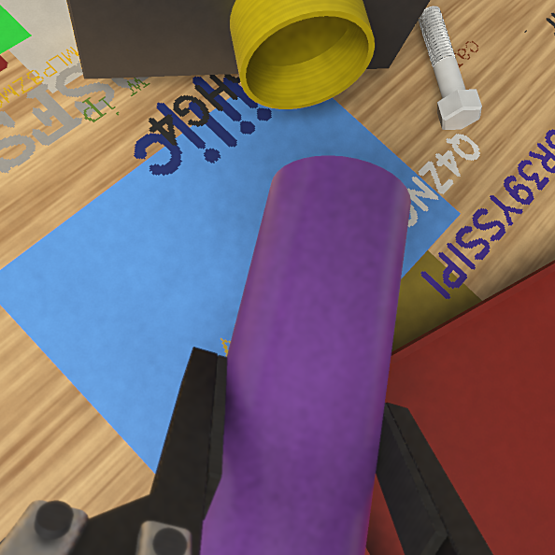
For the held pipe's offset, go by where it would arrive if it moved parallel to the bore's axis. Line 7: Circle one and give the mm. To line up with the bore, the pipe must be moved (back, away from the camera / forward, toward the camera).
Back, away from the camera, 7.9 mm
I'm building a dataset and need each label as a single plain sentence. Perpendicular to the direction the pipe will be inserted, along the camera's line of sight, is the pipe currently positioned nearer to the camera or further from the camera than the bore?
It is positioned nearer to the camera.
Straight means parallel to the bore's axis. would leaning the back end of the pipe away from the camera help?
yes
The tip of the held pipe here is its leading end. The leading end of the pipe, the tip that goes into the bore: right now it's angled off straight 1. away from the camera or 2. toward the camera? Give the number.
1
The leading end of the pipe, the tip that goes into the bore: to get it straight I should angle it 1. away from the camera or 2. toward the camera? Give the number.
2
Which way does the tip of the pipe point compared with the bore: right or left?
Right
